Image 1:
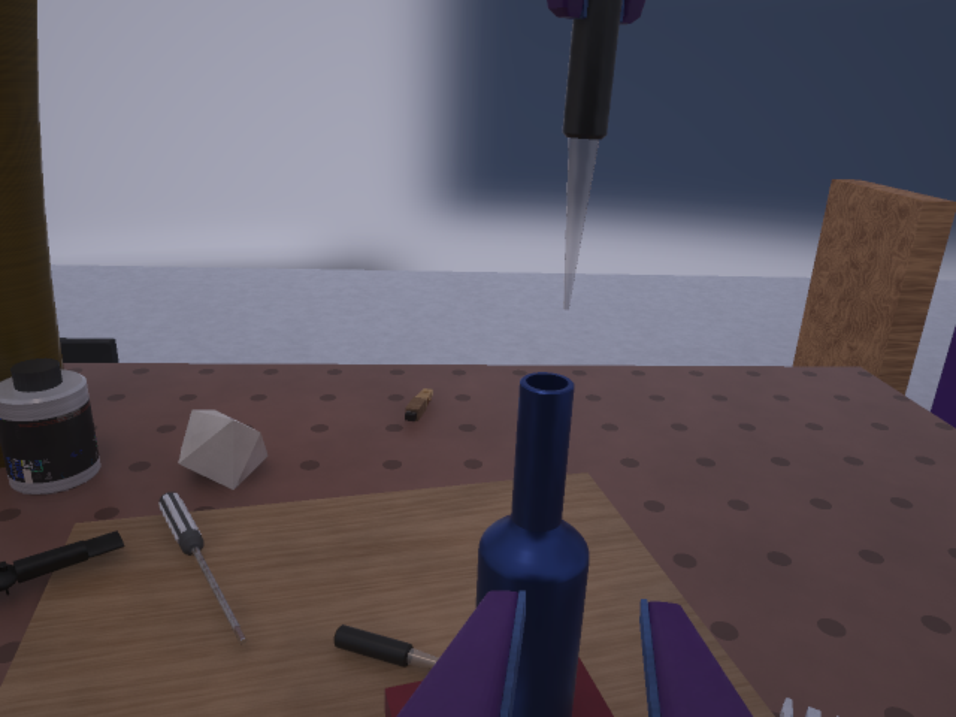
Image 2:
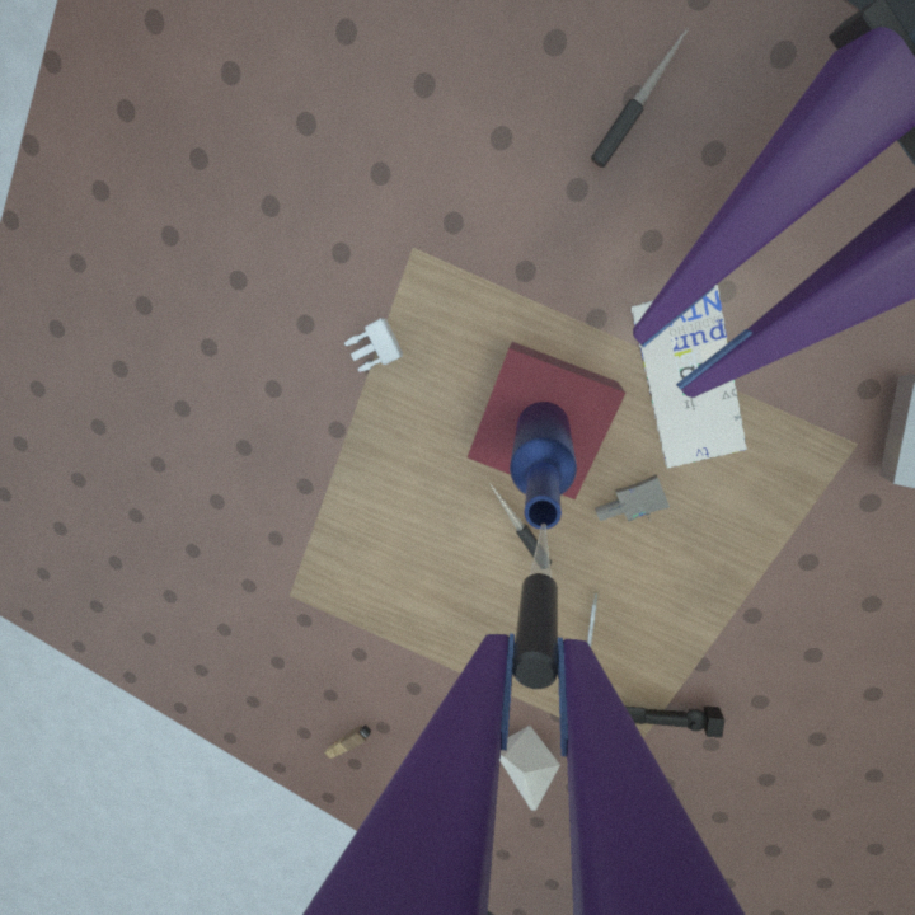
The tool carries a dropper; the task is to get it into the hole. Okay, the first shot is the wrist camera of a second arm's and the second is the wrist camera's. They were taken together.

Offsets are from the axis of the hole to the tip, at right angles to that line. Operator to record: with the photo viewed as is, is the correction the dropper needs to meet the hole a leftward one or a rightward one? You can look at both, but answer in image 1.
Leftward
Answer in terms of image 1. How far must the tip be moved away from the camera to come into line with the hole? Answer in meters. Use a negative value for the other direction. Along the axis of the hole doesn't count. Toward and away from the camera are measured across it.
0.0036
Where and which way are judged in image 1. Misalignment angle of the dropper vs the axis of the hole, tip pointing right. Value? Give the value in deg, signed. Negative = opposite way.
-1
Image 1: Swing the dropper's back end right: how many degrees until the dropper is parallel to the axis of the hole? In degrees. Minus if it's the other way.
-1
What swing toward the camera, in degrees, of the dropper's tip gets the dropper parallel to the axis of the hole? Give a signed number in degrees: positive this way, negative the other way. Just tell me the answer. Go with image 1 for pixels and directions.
-1
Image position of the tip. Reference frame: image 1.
(566,309)
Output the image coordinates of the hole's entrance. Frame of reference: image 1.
(547,381)
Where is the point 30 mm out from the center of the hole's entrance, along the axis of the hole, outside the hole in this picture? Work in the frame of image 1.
(555,272)
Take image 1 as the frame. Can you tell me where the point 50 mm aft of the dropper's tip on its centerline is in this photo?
(588,97)
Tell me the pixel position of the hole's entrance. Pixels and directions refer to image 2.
(542,513)
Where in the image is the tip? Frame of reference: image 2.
(543,525)
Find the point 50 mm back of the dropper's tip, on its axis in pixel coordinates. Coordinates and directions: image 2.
(538,604)
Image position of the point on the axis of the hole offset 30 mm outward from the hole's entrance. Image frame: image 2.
(542,548)
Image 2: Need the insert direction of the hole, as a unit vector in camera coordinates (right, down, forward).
[0.15, -0.31, 0.94]
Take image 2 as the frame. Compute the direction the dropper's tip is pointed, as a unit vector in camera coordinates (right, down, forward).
[0.17, -0.31, 0.93]
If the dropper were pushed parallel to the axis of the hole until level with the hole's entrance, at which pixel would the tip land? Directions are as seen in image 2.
(543,502)
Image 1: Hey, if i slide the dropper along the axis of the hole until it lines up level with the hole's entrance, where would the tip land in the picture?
(559,388)
